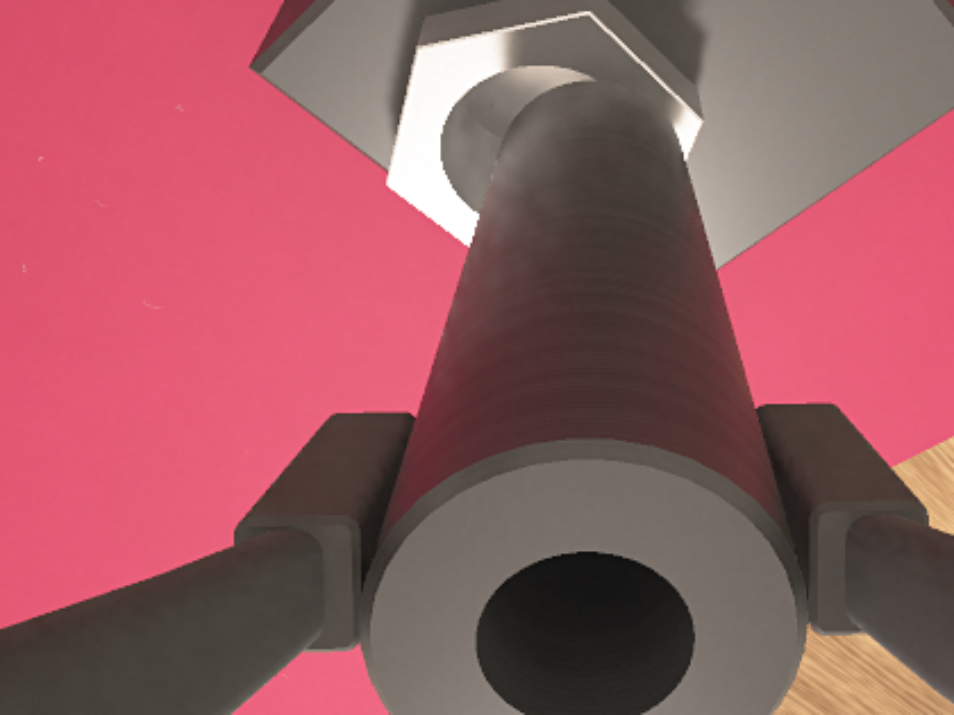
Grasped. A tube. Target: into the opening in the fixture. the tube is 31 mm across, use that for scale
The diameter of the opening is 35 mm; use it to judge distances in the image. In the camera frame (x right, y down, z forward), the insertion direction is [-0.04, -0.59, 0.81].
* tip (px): (591, 172)
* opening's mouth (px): (542, 154)
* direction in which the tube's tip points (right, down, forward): [-0.04, -0.32, 0.95]
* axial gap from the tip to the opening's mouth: 7.4 mm
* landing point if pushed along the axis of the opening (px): (591, 147)
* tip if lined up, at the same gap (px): (541, 179)
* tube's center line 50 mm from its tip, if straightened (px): (594, 400)
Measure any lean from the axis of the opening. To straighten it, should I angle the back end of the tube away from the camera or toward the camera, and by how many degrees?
Away from the camera, 17 degrees
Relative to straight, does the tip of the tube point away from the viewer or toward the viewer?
away
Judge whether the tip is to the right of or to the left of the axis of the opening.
right
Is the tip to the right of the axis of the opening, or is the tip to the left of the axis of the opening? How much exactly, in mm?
right, 8.3 mm
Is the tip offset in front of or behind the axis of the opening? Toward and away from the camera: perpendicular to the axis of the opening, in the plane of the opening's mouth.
in front
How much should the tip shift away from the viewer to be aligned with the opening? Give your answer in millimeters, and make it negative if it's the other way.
+1.8
